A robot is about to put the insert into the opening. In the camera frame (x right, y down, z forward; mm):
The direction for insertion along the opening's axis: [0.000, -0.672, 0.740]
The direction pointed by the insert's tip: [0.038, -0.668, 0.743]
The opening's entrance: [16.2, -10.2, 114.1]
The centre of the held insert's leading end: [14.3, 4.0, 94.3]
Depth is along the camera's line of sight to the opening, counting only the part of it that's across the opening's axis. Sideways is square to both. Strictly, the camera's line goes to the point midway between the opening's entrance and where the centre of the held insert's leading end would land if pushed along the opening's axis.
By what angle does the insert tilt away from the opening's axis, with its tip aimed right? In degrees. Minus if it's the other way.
2
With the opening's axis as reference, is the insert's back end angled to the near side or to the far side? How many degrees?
near side, 1 deg
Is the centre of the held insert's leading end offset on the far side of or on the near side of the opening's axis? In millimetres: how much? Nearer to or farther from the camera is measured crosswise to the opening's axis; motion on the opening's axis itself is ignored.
near side, 3.1 mm
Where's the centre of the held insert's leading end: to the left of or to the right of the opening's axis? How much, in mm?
left, 1.2 mm
